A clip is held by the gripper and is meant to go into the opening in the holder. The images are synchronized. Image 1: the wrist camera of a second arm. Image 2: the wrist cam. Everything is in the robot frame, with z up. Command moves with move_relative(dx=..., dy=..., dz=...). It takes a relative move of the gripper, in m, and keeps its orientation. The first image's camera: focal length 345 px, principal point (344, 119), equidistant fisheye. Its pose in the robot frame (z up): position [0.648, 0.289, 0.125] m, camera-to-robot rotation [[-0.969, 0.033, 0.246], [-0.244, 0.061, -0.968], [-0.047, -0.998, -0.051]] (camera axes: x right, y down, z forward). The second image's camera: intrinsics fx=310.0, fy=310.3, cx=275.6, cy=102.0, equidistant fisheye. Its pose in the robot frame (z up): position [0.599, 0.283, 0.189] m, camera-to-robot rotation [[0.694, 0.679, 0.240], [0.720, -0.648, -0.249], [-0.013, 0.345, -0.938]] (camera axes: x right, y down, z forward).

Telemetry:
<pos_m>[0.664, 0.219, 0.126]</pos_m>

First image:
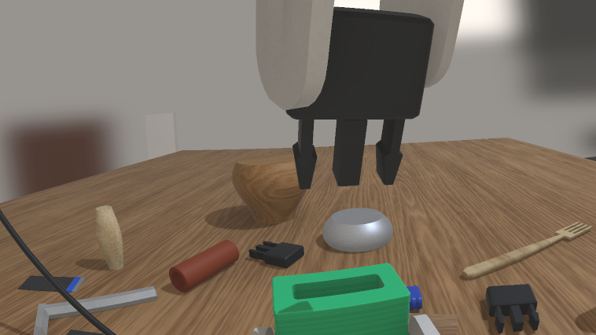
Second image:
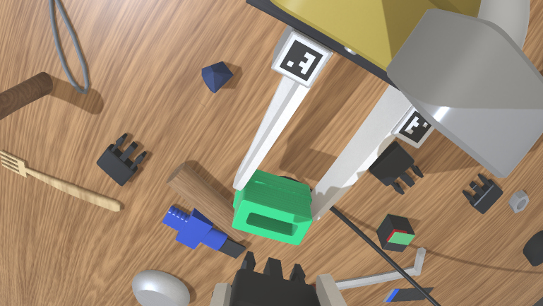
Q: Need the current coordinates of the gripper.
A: [0.664, 0.219, 0.126]
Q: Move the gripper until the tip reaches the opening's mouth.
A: move_relative(dx=0.005, dy=-0.006, dz=-0.033)
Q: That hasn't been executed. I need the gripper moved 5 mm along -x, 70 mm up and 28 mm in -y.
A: move_relative(dx=-0.005, dy=-0.028, dz=0.070)
